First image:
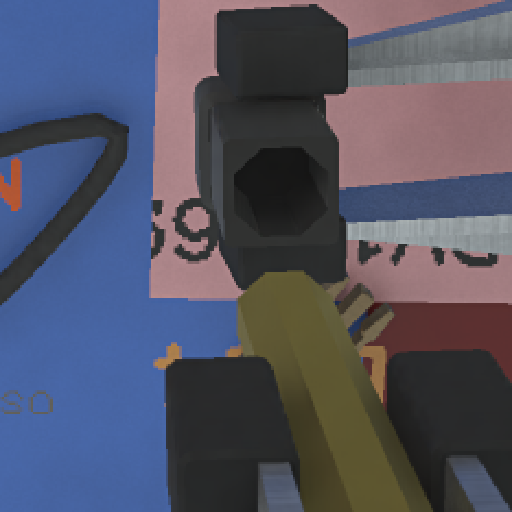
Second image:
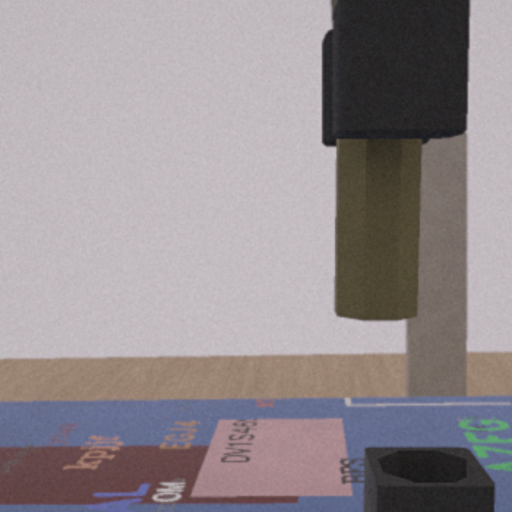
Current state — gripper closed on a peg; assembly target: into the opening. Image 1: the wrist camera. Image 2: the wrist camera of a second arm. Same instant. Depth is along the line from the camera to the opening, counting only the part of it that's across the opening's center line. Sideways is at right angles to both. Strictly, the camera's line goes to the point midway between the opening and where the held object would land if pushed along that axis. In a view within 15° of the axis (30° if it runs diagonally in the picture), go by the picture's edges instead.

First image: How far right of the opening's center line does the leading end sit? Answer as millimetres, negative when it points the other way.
-4.9

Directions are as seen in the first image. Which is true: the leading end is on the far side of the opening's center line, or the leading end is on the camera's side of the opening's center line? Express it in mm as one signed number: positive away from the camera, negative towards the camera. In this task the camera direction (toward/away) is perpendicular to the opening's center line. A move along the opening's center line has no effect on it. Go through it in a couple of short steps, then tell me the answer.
The first image: leading end at (284, 315), opening at (281, 192)
The second image: leading end at (374, 313), opening at (425, 465)
Let g be the gap along the axis, d the offset away from the first image's camera, and s the offset to the right in the first image
s ≈ -4.9 mm
In the first image it looks 12.4 mm out along the axis: 0.4 g + 0.92 d + 0.04 s = 12.4
In the second image it looks 18.8 mm out along the axis: 0.94 g - 0.17 d - 0.29 s = 18.8
Solving: g = 19.4 mm, d = 5.2 mm
=> 5.2
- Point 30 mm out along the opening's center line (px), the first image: (330, 304)
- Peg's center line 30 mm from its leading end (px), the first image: (346, 480)
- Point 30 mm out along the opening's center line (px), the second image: (431, 234)
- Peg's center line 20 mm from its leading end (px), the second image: (377, 158)
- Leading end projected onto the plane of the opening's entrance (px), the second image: (372, 457)
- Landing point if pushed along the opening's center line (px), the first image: (258, 242)

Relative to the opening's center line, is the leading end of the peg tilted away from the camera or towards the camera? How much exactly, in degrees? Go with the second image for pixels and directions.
Away, 1°

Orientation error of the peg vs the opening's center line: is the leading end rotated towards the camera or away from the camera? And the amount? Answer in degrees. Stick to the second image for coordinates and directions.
Away, 1°
